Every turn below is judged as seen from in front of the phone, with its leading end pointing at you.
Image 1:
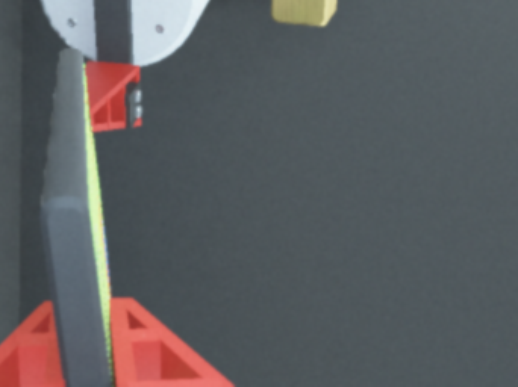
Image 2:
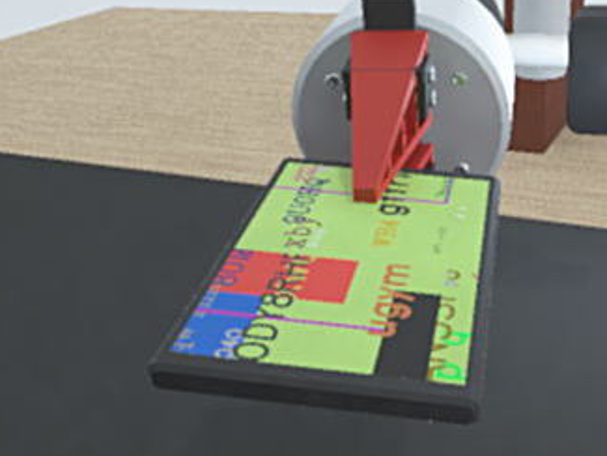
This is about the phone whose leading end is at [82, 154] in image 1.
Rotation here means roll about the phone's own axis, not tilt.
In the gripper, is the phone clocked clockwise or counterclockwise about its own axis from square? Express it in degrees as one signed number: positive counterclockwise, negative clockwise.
-5
